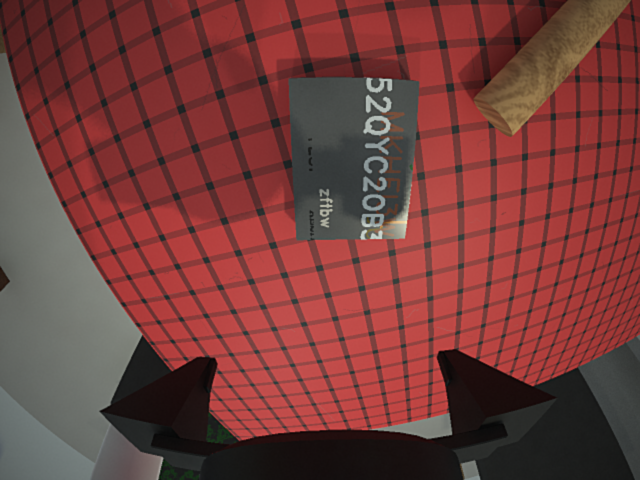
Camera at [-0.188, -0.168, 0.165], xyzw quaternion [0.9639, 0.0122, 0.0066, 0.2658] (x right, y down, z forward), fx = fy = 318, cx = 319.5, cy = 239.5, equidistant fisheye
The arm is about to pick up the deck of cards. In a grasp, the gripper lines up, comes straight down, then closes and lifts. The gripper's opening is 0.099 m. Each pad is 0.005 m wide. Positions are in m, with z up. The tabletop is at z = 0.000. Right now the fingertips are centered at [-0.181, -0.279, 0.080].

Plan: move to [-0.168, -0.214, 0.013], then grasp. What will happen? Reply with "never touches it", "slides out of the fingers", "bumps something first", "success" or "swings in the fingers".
success
